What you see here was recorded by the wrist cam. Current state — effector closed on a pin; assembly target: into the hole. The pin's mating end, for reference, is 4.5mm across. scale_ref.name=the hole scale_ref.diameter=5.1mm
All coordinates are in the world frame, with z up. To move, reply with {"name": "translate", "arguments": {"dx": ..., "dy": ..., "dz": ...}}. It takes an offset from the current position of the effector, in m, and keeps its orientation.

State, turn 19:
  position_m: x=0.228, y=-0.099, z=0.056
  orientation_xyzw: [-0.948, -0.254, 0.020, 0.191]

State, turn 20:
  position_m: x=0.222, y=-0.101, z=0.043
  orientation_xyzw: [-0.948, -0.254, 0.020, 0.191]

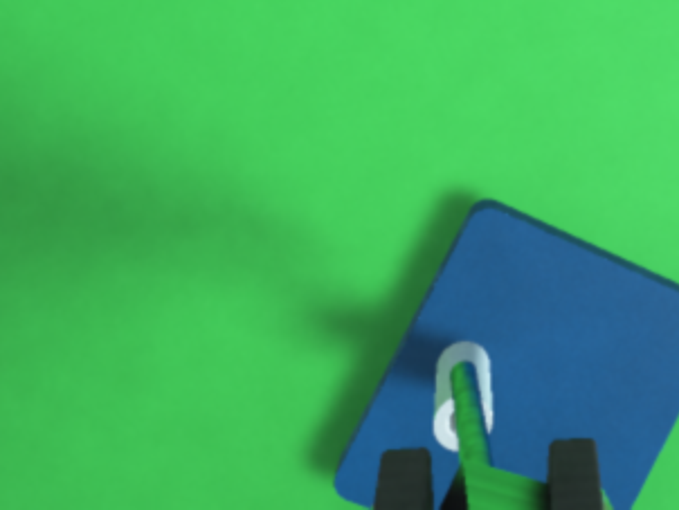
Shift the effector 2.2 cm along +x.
{"name": "translate", "arguments": {"dx": 0.022, "dy": 0.000, "dz": 0.000}}
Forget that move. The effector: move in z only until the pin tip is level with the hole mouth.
{"name": "translate", "arguments": {"dx": 0.000, "dy": 0.000, "dz": -0.002}}
